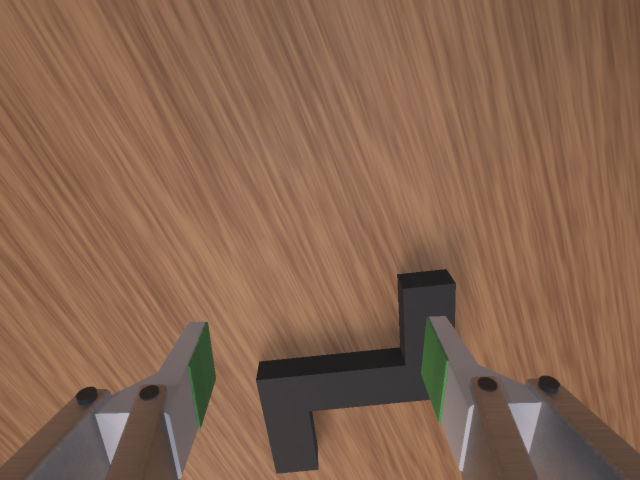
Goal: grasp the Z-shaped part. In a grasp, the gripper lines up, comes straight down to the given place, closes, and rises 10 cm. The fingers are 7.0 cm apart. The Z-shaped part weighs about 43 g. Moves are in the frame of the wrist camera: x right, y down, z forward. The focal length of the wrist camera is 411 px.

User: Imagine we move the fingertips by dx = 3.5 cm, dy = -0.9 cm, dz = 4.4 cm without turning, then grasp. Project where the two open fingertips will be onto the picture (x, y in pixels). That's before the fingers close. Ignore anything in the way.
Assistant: (317, 303) and (476, 300)

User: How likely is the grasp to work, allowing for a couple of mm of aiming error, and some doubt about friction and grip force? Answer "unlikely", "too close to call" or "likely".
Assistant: likely

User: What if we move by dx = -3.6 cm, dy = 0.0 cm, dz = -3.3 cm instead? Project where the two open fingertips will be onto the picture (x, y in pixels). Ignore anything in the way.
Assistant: (34, 386) and (315, 380)

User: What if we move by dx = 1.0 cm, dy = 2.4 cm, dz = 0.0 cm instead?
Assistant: (242, 424) and (453, 419)

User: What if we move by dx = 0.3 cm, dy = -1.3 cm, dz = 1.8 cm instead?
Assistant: (233, 303) and (419, 299)

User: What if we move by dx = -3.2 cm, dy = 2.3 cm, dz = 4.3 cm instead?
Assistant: (165, 376) and (325, 372)

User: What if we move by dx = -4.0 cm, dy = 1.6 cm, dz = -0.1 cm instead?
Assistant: (89, 402) and (303, 397)
